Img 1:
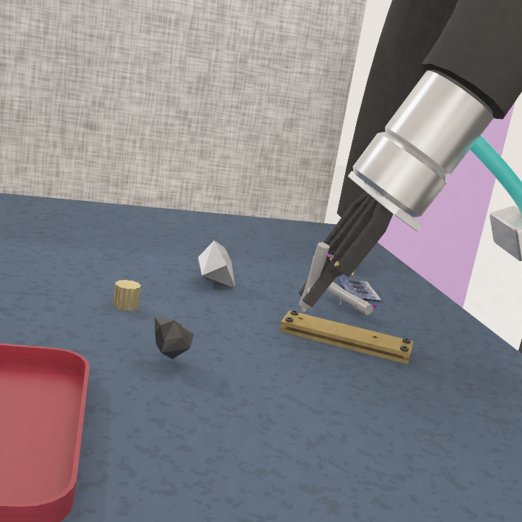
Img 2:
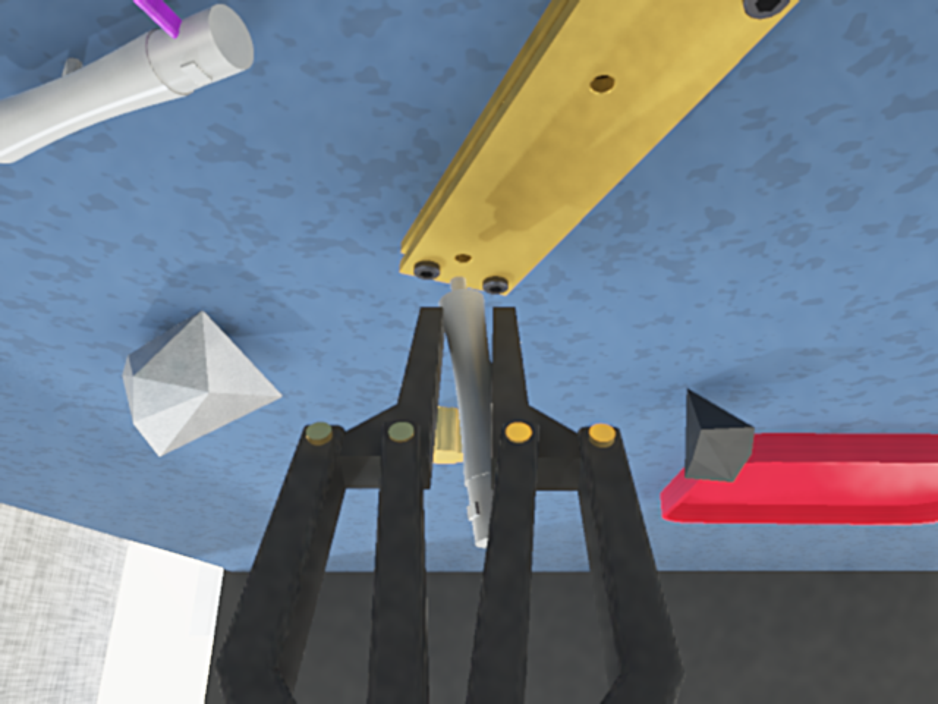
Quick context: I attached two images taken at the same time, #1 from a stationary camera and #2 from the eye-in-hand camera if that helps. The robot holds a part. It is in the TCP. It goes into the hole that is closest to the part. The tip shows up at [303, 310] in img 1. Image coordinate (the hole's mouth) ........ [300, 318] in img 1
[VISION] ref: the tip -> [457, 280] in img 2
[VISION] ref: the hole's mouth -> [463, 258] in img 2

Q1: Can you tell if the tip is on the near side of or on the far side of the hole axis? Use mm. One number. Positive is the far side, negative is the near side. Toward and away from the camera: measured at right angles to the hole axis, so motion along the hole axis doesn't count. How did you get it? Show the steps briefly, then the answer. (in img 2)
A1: Img 2: tip at [457, 280], hole at [463, 258]
Img 1: tip at [303, 310], hole at [300, 318]
Let g be the gap along the axis, d the offset away from img 2's camera, and s the offset to the right in img 2
s ≈ -1.2 mm
In img 2 it looks 5.1 mm out along the axis: 0.86 g + 0.51 d = 5.1
In img 1 it looks 0.7 mm across the axis (right is positive): -0.98 d + 0.21 s = 0.7
Solving: g = 6.5 mm, d = -1.0 mm
So: -1.0

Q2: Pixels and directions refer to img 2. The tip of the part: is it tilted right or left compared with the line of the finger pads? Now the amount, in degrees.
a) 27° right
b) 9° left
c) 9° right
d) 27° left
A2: b

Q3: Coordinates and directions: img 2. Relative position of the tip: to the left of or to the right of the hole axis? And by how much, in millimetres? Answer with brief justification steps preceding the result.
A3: Tip at [457, 280], hole at [463, 258]
Gap along the axis ≈ 6.6 mm
Pushed straight in, it lands at [458, 256]
Its miss has a component of 4.8 px left
Scale that way ≈ 4.14 px/mm
Offset = 4.8 / 4.14 = 1.2 mm
So: 1.2 mm left

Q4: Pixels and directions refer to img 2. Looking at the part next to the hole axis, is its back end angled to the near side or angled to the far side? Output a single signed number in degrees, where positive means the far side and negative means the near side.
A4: -4
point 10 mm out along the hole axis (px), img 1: [303, 307]
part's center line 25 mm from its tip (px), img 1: [311, 285]
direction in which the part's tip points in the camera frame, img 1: [-0.24, 0.87, 0.43]
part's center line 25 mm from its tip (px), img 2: [473, 374]
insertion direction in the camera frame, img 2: [0.01, -0.91, 0.40]
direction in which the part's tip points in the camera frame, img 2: [-0.15, -0.88, 0.46]
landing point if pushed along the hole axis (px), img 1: [301, 318]

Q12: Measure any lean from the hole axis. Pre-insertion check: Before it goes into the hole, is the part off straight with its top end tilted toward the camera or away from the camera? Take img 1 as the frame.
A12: Its top end is tilted 8° toward the camera.

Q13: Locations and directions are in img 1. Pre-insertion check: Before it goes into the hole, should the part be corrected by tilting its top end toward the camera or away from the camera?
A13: Its top end should be tilted 8° away from the camera.

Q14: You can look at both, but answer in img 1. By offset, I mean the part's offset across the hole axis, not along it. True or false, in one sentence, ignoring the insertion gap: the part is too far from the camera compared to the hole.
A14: True, it is too far from the camera.

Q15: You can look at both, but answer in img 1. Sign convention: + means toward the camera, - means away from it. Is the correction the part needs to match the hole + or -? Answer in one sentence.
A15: The correction is +.

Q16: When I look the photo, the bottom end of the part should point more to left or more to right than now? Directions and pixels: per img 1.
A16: right

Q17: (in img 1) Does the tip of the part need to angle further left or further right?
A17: Further right
